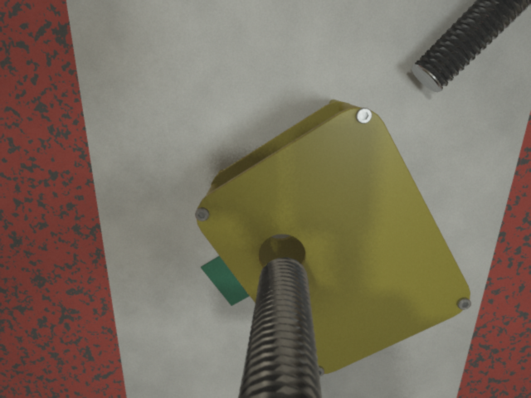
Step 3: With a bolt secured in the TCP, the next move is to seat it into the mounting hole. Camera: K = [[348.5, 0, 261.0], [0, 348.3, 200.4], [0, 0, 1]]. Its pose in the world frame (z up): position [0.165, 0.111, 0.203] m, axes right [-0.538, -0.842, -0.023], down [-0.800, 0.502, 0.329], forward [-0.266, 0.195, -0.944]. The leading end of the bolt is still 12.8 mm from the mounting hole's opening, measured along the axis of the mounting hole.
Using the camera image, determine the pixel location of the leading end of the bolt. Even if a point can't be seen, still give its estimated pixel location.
x=283, y=278
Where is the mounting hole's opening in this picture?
x=282, y=255
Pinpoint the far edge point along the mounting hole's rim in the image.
x=283, y=276
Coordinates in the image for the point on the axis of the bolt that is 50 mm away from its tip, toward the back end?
x=281, y=363
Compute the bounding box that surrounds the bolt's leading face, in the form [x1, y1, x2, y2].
[261, 258, 306, 298]
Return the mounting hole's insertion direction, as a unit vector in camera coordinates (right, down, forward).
[0.02, -0.33, 0.94]
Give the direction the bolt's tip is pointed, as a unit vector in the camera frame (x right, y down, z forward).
[0.08, -0.24, 0.97]
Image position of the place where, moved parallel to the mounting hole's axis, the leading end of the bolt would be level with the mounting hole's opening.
x=282, y=263
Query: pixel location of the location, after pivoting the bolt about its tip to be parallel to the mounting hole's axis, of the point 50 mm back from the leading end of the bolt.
x=290, y=378
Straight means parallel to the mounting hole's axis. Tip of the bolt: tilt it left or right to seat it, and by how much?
Left by 2.7°
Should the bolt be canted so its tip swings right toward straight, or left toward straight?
Left
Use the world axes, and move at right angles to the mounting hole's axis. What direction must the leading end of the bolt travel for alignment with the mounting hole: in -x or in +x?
+x
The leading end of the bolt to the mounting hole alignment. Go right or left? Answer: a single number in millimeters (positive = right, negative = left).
0.0
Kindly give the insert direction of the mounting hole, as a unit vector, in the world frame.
[0.00, 0.00, -1.00]
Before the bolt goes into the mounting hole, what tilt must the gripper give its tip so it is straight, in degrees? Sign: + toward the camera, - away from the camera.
+5.4°
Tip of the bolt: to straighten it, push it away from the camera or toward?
Toward
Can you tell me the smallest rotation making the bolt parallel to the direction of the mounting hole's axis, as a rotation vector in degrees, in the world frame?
[0, -6, 0]
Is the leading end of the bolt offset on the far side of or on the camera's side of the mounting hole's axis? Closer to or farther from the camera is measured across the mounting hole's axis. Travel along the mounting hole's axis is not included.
far side
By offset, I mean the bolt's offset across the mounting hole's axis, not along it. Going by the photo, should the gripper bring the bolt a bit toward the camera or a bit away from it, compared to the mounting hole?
A bit toward the camera, 3.7 mm.
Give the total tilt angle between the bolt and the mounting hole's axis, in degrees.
6.0°
